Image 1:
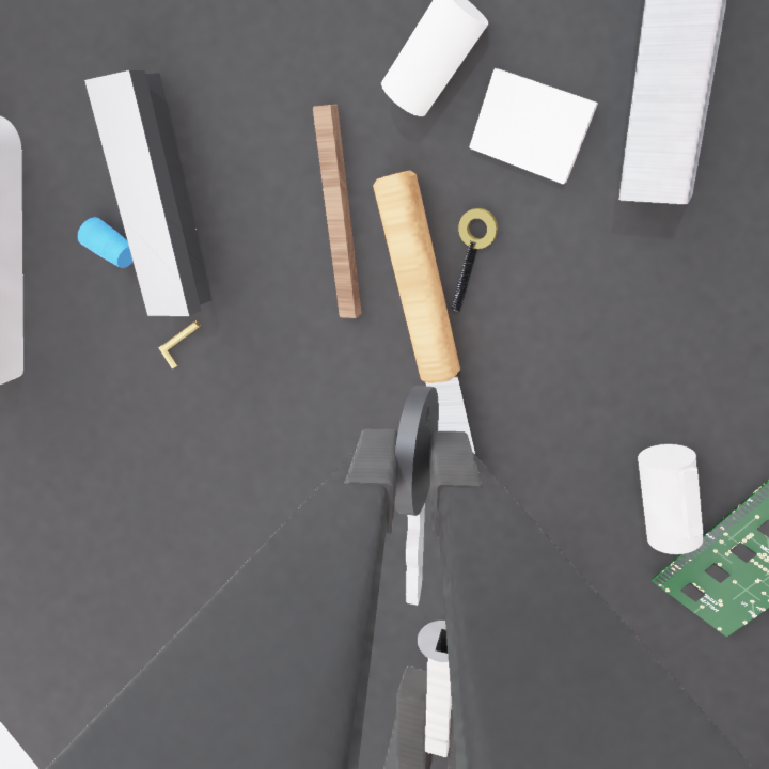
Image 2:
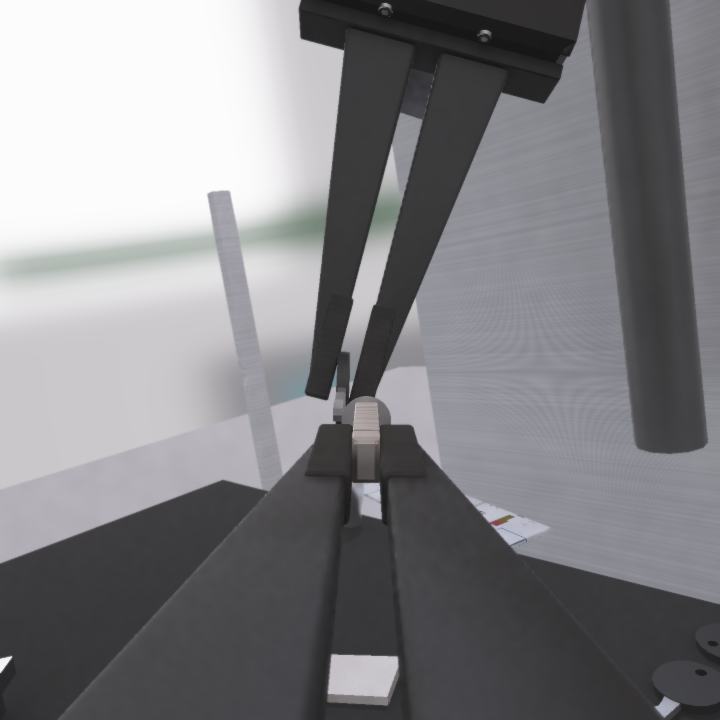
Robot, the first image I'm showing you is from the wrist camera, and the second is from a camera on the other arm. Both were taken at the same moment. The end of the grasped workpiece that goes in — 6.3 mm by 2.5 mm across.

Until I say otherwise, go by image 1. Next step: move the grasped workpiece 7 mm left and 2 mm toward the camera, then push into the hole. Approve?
No. That move goes the wrong way. Swing the grasped workpiece's rear end 3° toward the camera, pivoting on its tip. Move the grasped workpiece 7 mm right and 2 mm toward the camera. Then push it straight in.
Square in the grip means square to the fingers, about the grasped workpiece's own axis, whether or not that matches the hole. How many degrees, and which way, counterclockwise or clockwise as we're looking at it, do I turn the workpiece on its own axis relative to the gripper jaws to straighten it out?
12 degrees counterclockwise
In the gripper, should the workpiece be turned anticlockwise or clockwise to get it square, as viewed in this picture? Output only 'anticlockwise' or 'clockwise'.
anticlockwise
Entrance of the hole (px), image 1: [444, 641]
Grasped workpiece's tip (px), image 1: [413, 601]
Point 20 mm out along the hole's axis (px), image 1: [447, 573]
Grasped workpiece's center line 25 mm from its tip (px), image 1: [416, 507]
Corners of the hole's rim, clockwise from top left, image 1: [441, 628], [453, 631], [447, 653], [434, 650]
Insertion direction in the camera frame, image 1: [0.00, 0.90, 0.44]
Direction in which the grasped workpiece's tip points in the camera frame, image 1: [-0.01, 0.92, 0.40]
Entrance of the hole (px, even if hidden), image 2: [366, 420]
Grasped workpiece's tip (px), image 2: [337, 411]
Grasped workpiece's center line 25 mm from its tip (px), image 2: [341, 397]
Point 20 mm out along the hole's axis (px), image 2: [366, 403]
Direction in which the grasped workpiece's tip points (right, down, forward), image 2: [-0.01, 0.10, -1.00]
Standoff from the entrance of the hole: 10 mm
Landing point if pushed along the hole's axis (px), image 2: [335, 420]
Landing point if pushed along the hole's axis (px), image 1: [412, 633]
